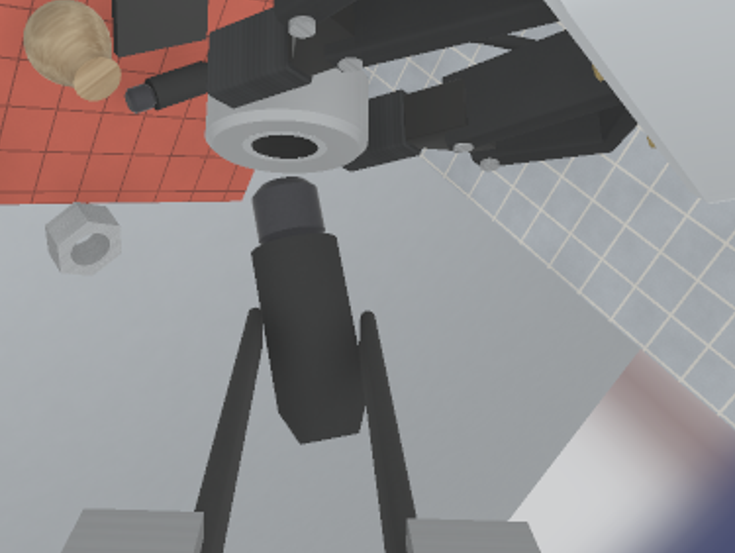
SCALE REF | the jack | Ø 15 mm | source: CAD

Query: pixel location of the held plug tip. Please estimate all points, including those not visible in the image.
[282, 184]

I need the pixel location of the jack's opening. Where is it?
[284, 147]

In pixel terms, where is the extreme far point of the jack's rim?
[284, 158]

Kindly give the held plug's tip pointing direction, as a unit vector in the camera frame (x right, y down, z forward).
[-0.18, -0.95, 0.26]

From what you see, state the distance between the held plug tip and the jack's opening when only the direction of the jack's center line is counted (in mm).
10 mm

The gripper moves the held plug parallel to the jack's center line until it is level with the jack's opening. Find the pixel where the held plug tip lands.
[284, 143]

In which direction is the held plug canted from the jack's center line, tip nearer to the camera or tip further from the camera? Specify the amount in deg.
0°

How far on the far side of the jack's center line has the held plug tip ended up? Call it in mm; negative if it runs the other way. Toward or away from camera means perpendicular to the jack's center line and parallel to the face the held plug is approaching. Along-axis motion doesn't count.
-2

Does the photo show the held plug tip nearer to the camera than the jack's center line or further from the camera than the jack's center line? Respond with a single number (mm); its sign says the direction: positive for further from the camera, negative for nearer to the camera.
-2

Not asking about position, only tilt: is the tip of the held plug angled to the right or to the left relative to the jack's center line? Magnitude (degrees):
left, 12°
